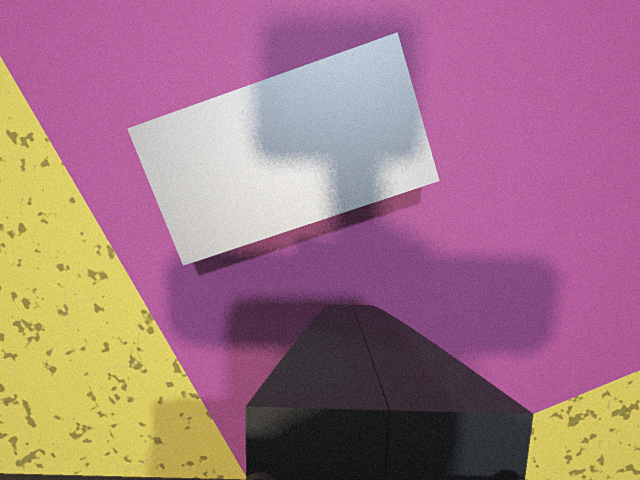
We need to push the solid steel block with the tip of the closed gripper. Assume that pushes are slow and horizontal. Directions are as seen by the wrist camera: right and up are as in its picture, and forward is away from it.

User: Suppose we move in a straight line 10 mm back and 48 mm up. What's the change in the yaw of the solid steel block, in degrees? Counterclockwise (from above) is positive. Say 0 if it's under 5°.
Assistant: 26
